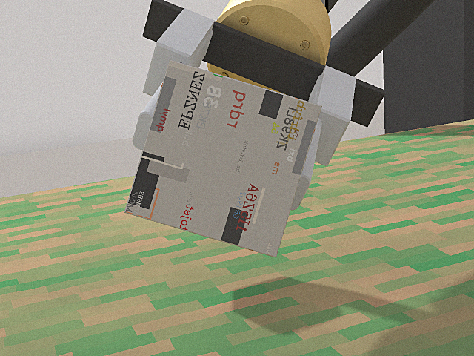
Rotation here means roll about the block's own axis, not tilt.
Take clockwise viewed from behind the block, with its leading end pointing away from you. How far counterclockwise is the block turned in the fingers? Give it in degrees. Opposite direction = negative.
-5

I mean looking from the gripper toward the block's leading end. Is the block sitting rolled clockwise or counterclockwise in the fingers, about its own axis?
Clockwise
